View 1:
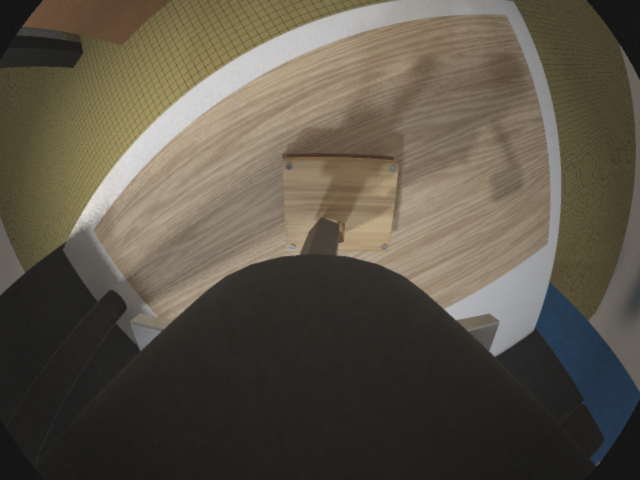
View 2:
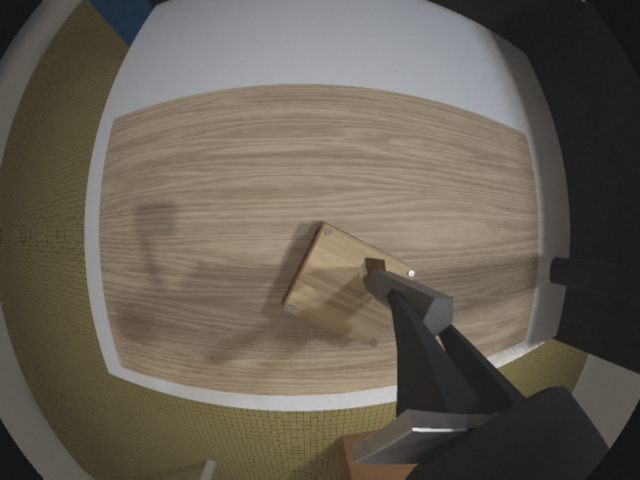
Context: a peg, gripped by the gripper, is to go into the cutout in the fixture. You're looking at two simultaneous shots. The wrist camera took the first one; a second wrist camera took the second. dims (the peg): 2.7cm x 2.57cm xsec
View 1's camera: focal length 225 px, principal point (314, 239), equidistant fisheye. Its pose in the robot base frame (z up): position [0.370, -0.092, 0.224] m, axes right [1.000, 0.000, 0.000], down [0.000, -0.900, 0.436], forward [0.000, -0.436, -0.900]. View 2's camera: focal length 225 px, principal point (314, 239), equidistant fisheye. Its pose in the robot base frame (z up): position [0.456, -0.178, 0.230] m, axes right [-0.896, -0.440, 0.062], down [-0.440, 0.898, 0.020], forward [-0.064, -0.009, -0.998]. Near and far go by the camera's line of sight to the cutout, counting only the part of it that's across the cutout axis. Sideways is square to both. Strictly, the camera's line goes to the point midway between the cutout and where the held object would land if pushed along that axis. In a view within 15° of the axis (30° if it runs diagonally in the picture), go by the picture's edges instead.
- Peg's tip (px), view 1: (325, 232)
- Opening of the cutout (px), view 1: (330, 232)
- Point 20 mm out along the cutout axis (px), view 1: (332, 242)
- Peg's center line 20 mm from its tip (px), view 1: (322, 242)
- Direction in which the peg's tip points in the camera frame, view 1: [0.15, -0.44, 0.89]
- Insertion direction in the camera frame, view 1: [0.00, -0.44, 0.90]
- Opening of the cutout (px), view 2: (372, 272)
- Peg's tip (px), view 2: (379, 283)
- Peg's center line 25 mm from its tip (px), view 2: (393, 291)
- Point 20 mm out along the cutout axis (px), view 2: (380, 276)
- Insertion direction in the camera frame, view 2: [-0.06, -0.02, 1.00]
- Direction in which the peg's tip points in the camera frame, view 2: [-0.20, -0.08, 0.98]
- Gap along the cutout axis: 12 mm
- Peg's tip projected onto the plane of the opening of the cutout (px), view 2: (374, 280)
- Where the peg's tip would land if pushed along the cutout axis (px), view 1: (325, 226)
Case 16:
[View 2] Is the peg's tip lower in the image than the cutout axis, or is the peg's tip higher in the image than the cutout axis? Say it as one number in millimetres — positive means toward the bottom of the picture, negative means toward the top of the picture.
6
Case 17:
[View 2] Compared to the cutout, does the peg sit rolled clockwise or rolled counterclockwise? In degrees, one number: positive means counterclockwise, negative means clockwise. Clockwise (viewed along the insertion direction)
0
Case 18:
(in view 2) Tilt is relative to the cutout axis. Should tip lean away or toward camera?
away
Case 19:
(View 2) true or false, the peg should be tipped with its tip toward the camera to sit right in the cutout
false
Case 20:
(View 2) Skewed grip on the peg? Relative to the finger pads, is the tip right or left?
Left
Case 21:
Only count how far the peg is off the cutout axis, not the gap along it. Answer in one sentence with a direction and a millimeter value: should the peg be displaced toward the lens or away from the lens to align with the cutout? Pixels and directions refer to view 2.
It should be displaced 5 mm toward the lens.
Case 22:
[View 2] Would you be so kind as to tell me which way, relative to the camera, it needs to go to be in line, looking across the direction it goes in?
Toward the camera
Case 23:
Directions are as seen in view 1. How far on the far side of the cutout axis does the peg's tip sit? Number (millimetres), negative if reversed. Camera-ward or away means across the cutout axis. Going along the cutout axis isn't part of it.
-7
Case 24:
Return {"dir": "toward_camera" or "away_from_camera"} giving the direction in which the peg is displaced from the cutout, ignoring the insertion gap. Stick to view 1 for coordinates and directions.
{"dir": "toward_camera"}
